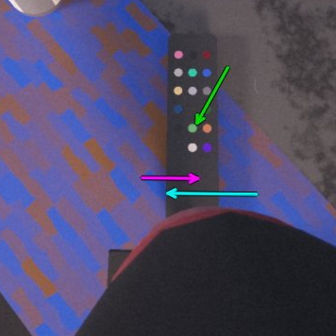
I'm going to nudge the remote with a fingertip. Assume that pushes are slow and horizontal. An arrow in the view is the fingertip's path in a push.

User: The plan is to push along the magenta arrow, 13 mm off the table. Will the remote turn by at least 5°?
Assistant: Yes
